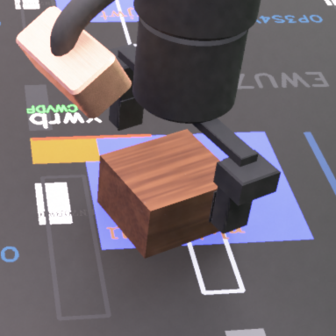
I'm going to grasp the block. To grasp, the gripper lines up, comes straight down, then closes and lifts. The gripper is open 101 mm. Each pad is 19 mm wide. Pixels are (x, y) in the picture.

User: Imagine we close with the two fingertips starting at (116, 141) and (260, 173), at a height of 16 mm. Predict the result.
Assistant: It slips out as the fingers close.
